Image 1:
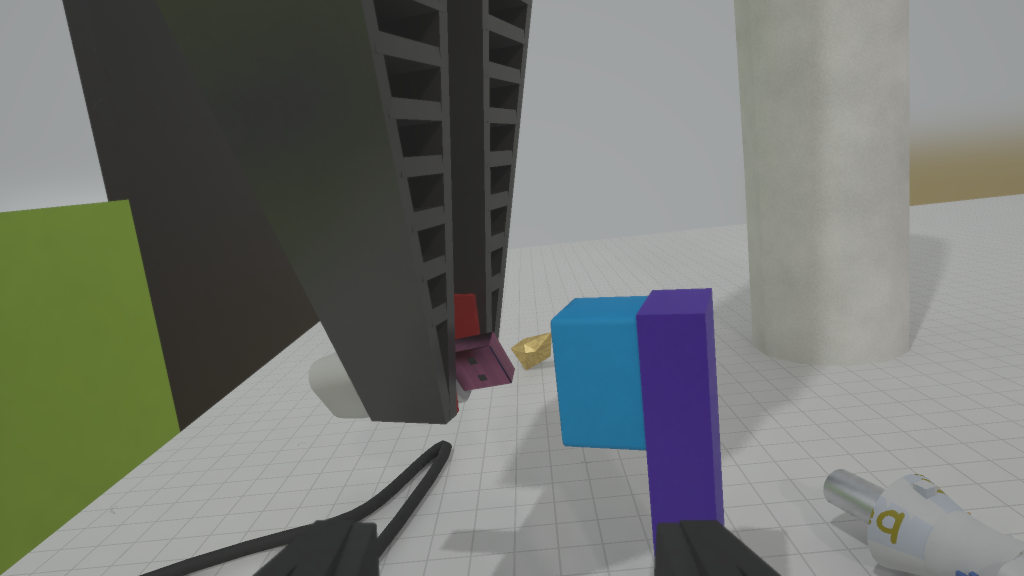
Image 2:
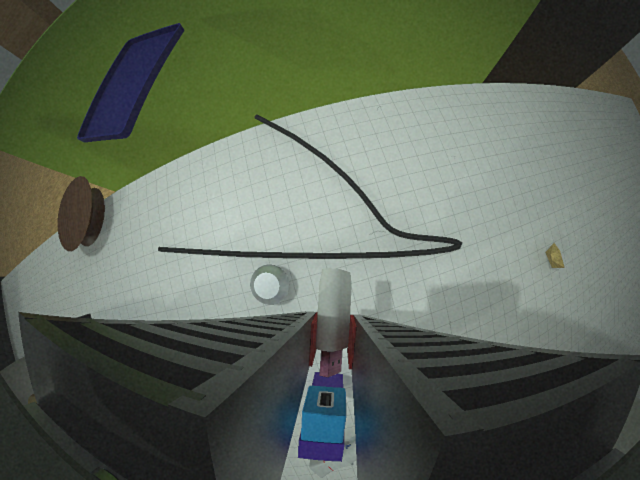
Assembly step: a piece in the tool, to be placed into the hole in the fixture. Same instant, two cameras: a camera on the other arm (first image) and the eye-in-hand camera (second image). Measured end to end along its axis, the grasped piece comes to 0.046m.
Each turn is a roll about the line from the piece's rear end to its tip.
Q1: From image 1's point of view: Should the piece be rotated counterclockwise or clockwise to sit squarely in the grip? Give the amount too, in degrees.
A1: 28.3 deg clockwise
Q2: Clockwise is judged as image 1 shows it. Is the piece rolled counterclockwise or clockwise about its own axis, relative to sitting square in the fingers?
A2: Counterclockwise
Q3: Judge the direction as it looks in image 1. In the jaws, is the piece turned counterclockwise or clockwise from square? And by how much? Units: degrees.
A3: 28.3 deg counterclockwise
